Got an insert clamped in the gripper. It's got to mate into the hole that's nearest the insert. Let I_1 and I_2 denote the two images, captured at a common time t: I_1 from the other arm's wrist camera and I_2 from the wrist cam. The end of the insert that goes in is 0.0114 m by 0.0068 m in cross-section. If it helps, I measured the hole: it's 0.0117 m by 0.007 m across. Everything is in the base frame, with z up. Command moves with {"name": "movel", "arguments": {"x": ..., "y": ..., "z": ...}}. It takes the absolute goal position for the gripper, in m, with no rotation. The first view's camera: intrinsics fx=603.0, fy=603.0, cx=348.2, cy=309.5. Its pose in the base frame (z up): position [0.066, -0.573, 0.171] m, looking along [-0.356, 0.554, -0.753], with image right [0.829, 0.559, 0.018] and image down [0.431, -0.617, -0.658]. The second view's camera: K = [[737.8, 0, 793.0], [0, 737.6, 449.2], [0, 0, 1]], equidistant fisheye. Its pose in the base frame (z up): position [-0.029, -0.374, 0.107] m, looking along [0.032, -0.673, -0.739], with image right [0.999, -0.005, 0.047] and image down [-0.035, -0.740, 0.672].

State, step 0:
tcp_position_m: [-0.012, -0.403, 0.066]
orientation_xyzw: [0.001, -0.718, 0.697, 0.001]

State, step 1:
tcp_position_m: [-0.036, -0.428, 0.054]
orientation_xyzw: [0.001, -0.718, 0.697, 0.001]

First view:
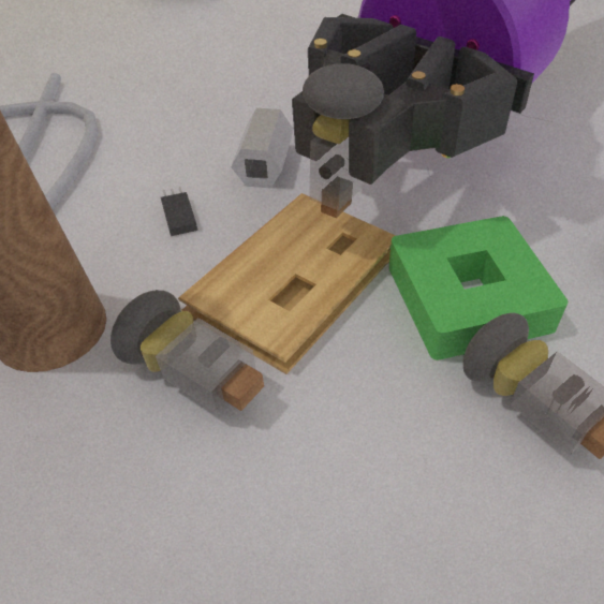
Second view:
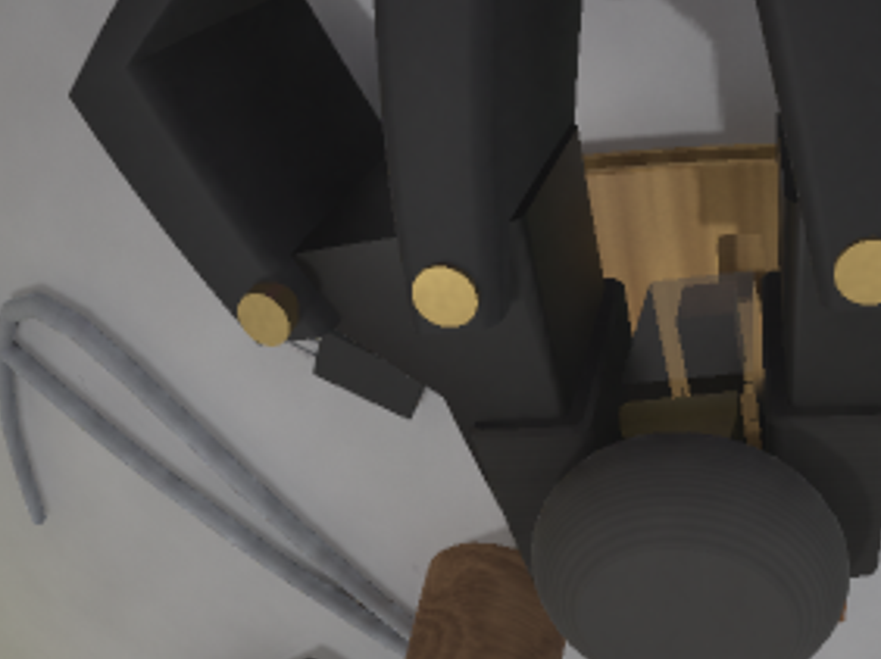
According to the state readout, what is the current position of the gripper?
[-0.036, -0.428, 0.054]
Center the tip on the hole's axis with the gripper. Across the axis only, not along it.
{"name": "movel", "arguments": {"x": -0.033, "y": -0.429, "z": 0.054}}
